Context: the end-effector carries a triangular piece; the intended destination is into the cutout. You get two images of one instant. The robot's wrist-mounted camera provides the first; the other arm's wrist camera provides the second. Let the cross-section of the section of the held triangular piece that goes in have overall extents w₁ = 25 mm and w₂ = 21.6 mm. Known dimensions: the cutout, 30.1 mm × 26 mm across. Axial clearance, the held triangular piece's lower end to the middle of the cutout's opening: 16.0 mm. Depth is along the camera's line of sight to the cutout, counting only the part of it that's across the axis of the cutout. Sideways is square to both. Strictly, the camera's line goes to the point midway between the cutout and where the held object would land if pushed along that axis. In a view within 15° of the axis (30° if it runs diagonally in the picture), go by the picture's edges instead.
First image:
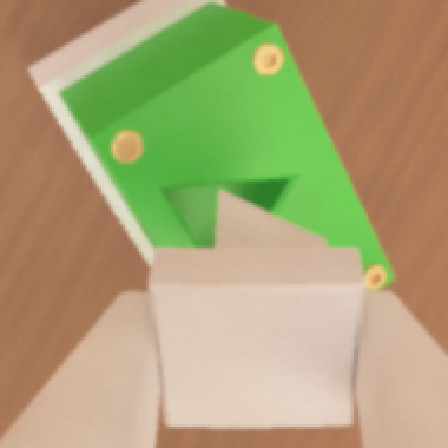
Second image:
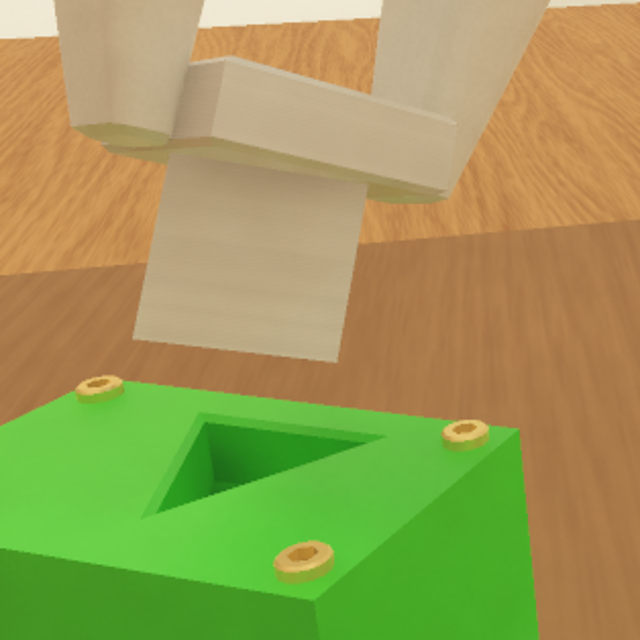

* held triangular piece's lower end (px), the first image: (256, 240)
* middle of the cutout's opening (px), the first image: (230, 221)
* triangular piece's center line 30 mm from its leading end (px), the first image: (257, 340)
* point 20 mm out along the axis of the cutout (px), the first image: (267, 257)
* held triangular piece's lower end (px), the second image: (241, 350)
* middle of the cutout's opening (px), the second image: (245, 452)
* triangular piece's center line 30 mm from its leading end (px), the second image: (281, 140)
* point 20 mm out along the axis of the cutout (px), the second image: (224, 321)
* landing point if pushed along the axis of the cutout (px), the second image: (258, 455)
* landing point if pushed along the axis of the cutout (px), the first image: (226, 212)

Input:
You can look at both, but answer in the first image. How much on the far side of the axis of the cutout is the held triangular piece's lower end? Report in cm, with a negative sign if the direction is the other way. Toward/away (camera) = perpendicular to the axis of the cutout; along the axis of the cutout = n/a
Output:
-0.22

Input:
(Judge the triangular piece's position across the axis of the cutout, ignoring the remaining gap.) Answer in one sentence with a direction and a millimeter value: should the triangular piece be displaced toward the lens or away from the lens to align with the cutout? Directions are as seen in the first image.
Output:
It should be displaced 2.2 mm away from the lens.

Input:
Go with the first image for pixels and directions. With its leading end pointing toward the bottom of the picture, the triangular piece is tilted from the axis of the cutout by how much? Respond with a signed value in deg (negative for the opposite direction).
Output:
-24.8

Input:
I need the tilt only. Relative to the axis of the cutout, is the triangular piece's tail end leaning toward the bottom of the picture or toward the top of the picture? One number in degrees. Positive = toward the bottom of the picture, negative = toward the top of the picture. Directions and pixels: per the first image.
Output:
24.8

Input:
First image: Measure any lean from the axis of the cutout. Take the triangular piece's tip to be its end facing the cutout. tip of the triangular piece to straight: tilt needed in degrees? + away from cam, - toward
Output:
-7.5°

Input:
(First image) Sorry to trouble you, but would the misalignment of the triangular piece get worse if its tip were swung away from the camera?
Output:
Yes

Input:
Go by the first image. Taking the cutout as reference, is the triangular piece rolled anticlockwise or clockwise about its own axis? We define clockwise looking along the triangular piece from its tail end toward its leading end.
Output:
clockwise
